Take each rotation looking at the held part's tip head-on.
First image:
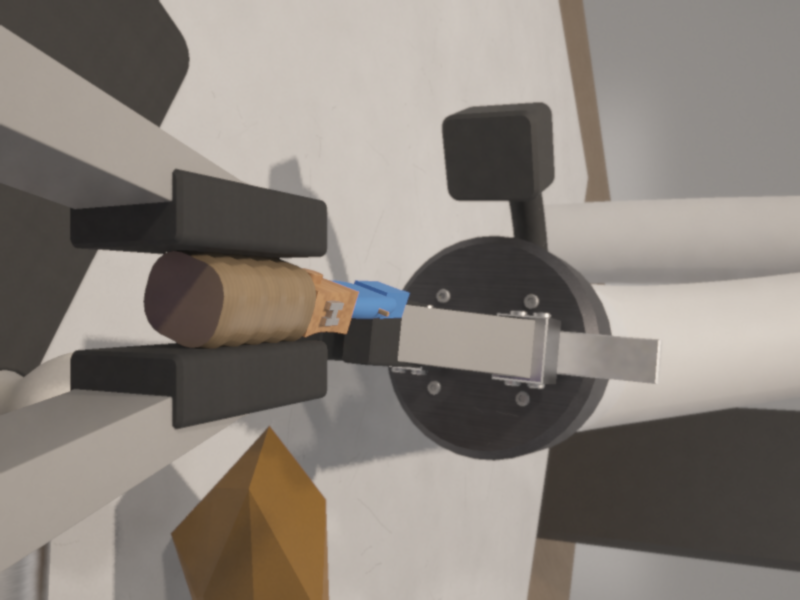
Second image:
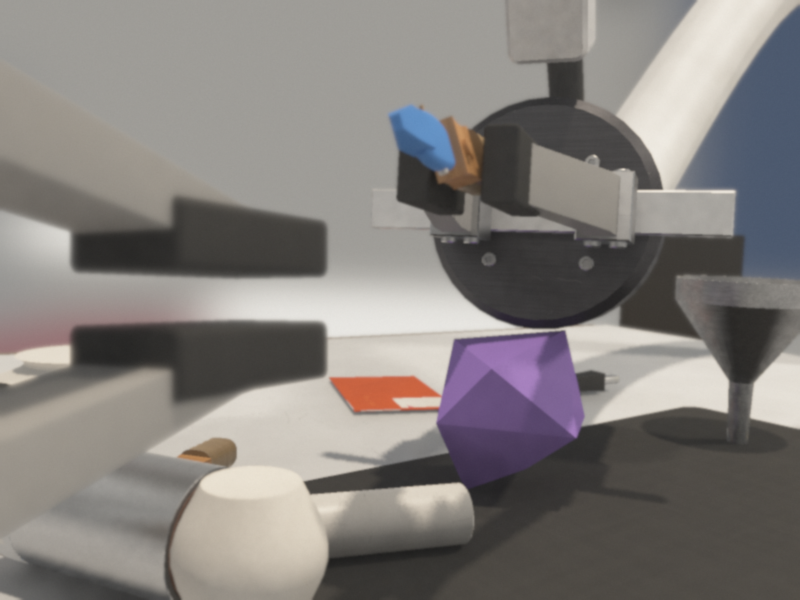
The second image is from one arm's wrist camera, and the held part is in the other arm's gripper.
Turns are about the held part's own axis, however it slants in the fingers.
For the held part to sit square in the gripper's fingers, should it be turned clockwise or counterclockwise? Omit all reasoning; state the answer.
clockwise
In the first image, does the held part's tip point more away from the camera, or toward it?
away
